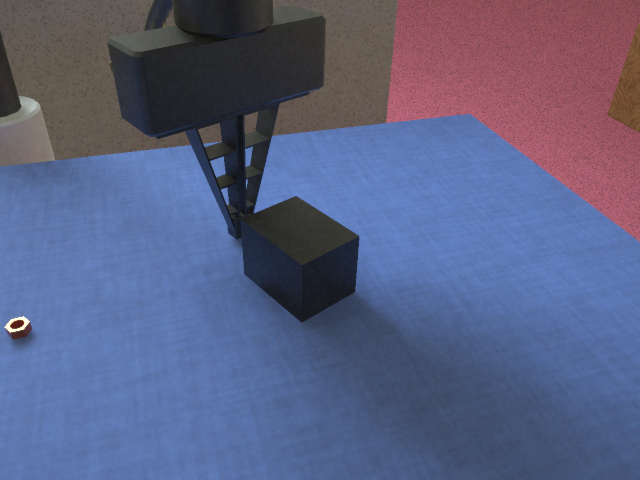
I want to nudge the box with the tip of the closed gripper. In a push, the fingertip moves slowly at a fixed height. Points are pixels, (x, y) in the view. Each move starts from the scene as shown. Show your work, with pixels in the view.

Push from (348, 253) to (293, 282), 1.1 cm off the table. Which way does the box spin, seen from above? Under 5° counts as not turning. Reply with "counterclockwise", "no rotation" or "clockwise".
Center of mass: (298, 256)
Looking along the push, its line passes 0.8 cm left of the center of mass.
Pushing on the left turns it clockwise.
Answer: clockwise

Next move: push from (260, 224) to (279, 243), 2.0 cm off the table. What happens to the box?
Center of mass: (298, 256)
The line of the push goes through the center of mass.
That leaves almost no lever to turn it.
Answer: It slides along with almost no turn.

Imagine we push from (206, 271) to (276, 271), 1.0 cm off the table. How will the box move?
Center of mass: (298, 256)
Looking along the push, its line passes 0.1 cm left of the center of mass.
The fingertip meets that side 40° from head-on, so it slides along it, and the force ends up left of the center of mass.
That turns it clockwise.
Answer: It slides, and turns clockwise by about 20° (seen from above).
